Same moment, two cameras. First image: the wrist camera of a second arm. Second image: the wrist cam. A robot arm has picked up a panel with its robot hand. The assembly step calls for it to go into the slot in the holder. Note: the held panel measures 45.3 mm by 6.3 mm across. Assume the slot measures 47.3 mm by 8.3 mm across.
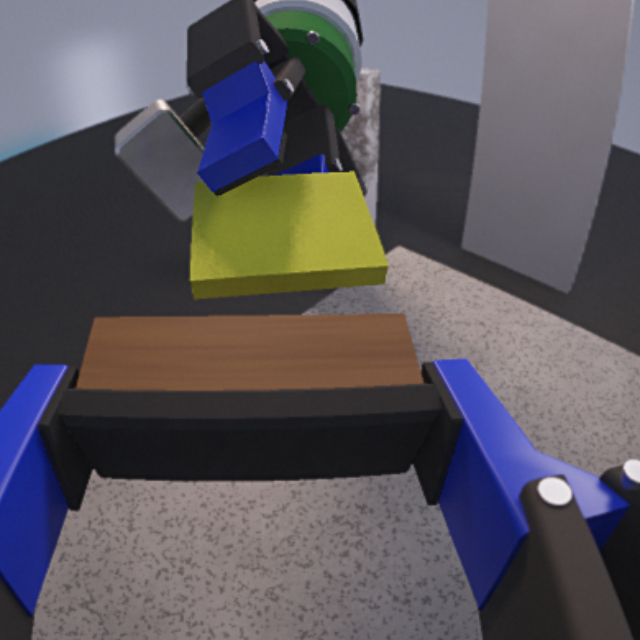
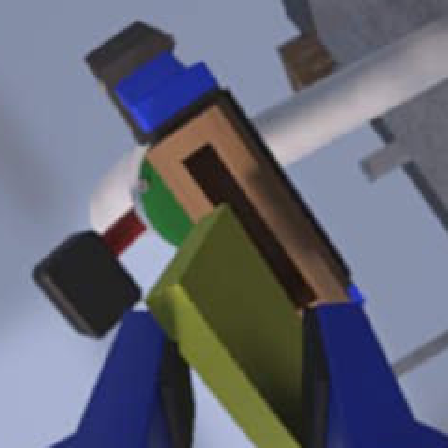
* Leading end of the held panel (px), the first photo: (290,282)
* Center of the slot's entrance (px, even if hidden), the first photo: (250,350)
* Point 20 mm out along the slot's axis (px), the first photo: (250,281)
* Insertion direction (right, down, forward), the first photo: [0.05, 0.71, -0.70]
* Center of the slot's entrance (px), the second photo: (252,232)
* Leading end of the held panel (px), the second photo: (272,299)
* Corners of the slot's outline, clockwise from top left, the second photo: (180,161), (209,141), (320,298), (291,314)
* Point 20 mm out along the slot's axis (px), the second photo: (247,266)
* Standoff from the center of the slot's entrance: 19.0 mm
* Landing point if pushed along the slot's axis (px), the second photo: (273,263)
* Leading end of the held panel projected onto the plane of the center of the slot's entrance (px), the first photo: (296,348)
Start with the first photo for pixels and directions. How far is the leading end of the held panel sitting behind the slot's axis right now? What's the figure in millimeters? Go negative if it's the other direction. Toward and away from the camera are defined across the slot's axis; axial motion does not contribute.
+0.1
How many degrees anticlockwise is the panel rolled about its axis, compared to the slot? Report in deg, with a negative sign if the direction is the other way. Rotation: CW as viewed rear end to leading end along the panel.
-2
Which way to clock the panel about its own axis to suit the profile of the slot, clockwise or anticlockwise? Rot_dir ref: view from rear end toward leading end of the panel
Anticlockwise
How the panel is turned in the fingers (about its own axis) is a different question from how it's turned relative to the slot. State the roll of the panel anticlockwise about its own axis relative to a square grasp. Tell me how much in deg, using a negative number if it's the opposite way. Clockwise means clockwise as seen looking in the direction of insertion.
+30
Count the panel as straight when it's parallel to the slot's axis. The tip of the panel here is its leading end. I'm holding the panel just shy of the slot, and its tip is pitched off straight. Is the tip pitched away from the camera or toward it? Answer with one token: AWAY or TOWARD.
AWAY
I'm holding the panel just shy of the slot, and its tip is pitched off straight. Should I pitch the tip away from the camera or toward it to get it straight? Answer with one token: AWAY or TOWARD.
TOWARD
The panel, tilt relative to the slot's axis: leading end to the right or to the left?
Right
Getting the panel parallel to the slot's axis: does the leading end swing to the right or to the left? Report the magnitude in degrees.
3° left
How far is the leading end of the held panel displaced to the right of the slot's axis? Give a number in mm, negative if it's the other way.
+9.3
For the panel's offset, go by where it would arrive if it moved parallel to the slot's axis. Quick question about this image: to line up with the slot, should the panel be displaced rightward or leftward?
It should be displaced leftward.
